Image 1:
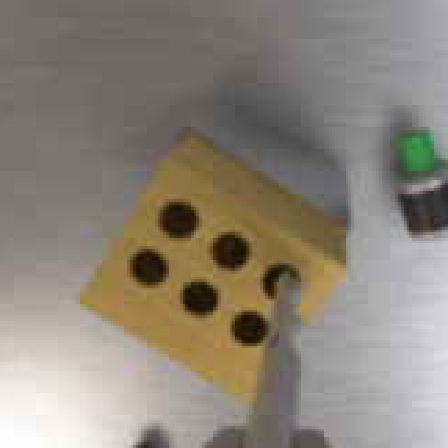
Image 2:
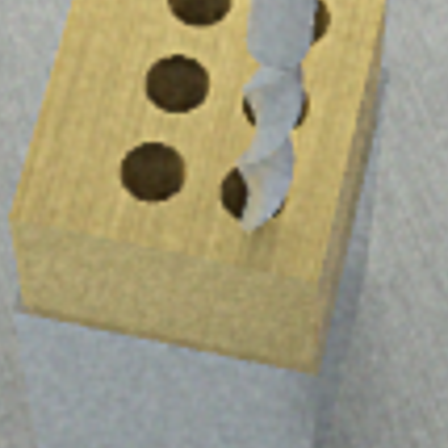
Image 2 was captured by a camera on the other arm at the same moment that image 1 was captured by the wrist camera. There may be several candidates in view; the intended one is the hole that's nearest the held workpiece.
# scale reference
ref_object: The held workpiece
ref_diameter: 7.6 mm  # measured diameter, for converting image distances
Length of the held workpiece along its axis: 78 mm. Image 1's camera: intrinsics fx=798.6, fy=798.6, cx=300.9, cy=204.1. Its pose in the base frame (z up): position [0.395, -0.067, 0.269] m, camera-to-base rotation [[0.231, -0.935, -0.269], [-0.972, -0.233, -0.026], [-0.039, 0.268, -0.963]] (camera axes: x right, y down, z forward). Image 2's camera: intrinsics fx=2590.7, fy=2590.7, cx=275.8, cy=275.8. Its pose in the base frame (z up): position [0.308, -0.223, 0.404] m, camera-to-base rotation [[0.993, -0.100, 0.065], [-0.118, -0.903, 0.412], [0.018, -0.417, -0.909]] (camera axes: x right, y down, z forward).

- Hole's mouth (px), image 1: (281, 282)
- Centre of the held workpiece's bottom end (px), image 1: (293, 284)
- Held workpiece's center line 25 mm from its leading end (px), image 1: (287, 325)
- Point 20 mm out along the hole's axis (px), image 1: (275, 318)
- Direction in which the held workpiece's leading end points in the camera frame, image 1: [0.04, -0.23, 0.97]
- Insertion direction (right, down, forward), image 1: [0.04, -0.27, 0.96]
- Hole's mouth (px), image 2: (253, 192)
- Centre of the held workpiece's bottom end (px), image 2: (259, 209)
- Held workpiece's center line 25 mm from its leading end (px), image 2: (269, 117)
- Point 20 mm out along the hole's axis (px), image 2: (255, 121)
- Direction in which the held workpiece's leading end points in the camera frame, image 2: [-0.06, 0.43, 0.90]
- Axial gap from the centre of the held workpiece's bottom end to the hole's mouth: 0 mm
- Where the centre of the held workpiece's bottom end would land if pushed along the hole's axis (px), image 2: (259, 210)
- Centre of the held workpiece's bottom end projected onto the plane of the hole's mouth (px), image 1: (293, 283)
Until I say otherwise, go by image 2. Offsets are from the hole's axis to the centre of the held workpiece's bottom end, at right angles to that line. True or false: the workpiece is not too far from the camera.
True
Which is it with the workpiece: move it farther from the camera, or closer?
Move it farther from the camera, 3 mm.
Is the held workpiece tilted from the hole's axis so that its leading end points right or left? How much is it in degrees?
2.2° left
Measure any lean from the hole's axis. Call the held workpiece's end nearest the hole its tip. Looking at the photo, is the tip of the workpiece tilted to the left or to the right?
To the left.
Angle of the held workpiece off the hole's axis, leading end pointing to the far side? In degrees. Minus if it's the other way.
-0.8
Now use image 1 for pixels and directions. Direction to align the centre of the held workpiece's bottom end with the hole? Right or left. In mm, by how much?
3 mm left
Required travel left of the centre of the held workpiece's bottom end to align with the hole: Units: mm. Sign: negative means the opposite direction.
3
